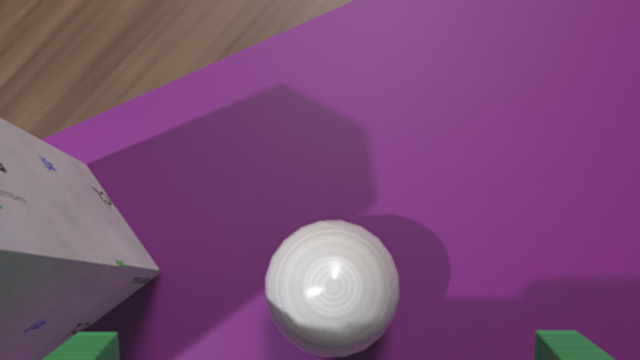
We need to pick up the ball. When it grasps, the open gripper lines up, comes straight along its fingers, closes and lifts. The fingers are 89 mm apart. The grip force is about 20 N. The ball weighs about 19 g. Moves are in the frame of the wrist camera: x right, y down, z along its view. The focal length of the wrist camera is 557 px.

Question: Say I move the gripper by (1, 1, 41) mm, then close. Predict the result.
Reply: It's held firmly, and lifts cleanly.
